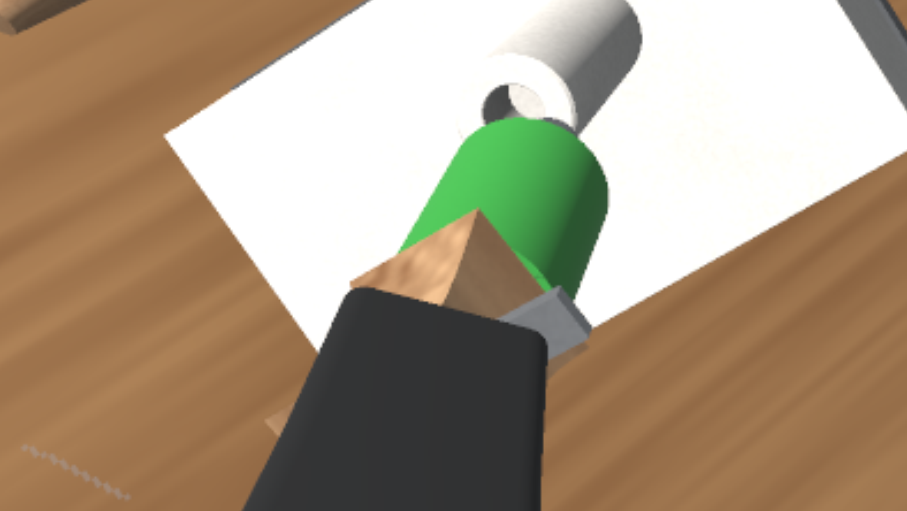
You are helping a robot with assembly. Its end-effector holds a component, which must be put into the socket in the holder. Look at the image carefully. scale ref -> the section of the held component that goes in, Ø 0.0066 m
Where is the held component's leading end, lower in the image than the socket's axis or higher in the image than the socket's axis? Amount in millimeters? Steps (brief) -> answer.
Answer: Tip at [551, 144], socket at [514, 116]
Gap along the axis ≈ 3.9 mm
Pushed straight in, it lands at [559, 133]
Its miss has a component of 15.7 px down in the image
Scale that way ≈ 8.83 px/mm
Offset = 15.7 / 8.83 = 1.8 mm
Answer: 1.8 mm lower

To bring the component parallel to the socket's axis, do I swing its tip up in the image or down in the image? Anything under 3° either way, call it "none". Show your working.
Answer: Tip at [551, 144]
30 mm back along its center line: [480, 291]
If it were straight, that would be at [471, 239]
The difference has a component of 52.7 px down in the image
At about 10.36 px/mm, that's 52.7 / 10.36 = 5.1 mm
Its rear end leans asin(5.1 / 30) = 10° that way, so its tip points up in the image
Answer: Down
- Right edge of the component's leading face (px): [581, 145]
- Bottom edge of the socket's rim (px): [515, 146]
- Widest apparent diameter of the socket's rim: 64 px
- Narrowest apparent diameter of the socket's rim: 59 px
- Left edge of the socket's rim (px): [482, 114]
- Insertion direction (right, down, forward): [0.14, -0.27, 0.95]
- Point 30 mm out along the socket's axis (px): [429, 204]
